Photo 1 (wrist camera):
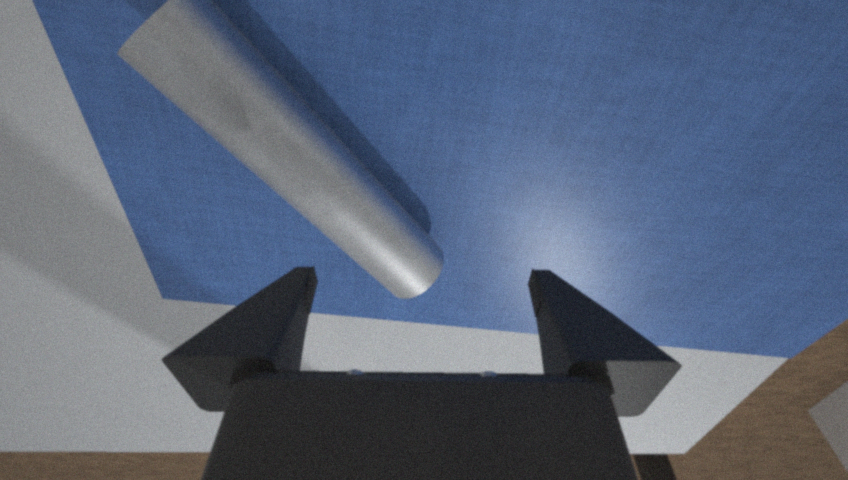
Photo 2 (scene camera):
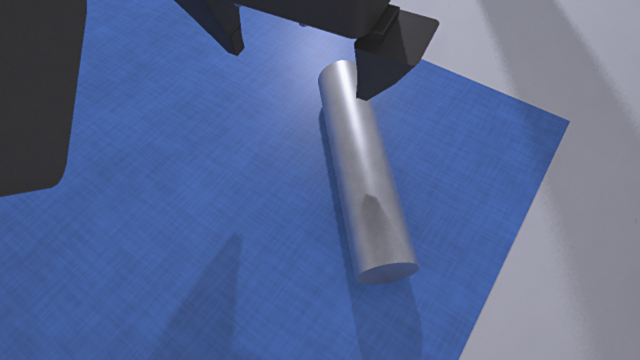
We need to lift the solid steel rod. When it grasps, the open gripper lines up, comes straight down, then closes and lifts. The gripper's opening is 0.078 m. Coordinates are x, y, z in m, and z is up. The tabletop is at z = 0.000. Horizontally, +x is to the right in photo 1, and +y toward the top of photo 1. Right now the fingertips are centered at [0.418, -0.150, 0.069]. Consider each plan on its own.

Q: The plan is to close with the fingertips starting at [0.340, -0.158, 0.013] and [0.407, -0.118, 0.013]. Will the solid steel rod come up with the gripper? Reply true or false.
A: true

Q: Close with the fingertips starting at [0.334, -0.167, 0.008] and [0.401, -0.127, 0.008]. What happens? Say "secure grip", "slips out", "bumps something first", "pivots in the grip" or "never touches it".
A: secure grip

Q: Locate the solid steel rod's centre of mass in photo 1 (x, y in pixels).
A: [316, 173]

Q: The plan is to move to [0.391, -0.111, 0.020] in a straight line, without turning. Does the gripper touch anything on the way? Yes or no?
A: Yes

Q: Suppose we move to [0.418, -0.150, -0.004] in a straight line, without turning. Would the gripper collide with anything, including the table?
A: Yes

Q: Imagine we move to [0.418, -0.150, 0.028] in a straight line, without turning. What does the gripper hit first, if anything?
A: The solid steel rod
